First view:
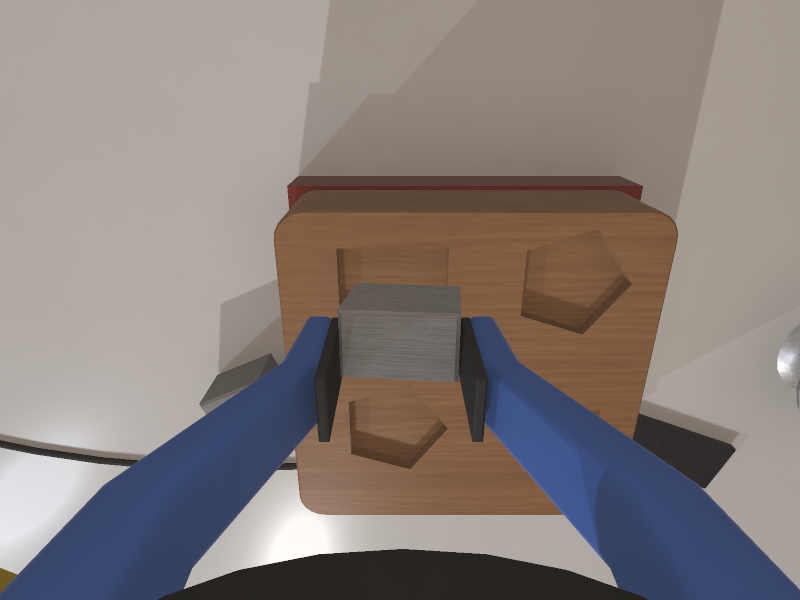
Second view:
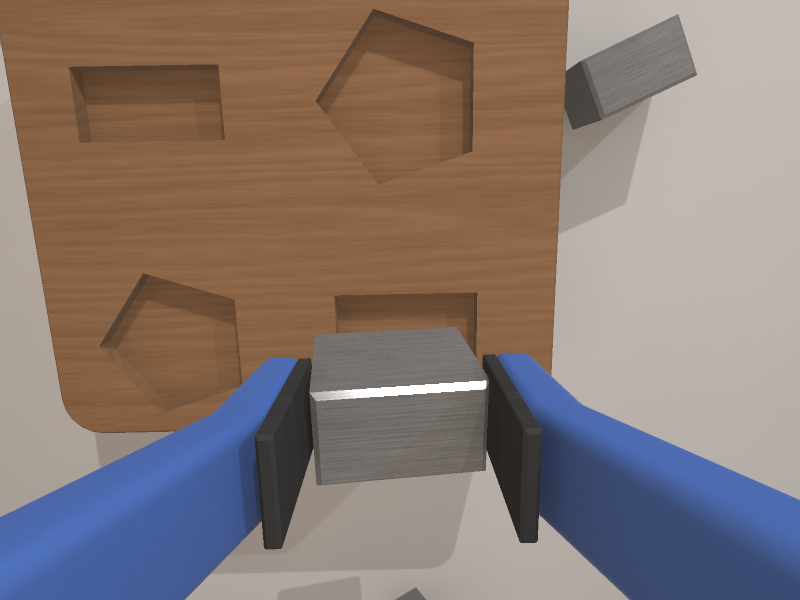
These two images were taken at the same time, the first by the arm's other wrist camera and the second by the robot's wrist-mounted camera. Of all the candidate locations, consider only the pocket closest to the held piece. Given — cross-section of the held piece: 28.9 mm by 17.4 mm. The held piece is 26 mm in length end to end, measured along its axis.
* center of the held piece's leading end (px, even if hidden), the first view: (408, 313)
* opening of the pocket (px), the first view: (392, 283)
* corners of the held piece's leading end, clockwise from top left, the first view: (360, 285), (456, 288), (454, 340), (361, 336)
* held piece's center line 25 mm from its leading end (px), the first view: (398, 346)
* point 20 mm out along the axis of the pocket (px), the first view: (392, 309)
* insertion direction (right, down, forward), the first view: [0.00, -0.40, 0.92]
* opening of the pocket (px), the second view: (406, 340)
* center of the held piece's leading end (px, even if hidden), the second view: (387, 367)
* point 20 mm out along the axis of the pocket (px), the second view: (409, 367)
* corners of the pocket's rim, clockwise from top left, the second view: (334, 295), (477, 292), (476, 383), (338, 386)
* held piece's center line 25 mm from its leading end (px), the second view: (402, 433)
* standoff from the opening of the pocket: 21.2 mm
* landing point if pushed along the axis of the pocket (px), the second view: (388, 338)
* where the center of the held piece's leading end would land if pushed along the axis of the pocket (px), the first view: (407, 285)
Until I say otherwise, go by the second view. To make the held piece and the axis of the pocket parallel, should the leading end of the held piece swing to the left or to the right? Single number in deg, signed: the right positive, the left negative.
6
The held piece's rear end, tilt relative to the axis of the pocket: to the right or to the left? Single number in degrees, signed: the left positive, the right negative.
-6
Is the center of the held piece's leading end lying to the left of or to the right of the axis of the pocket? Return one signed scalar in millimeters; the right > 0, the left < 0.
-4.6
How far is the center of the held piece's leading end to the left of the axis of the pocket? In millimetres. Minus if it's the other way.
4.6
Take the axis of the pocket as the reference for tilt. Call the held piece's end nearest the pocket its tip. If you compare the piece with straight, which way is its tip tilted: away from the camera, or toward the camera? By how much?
Toward the camera, 6 degrees
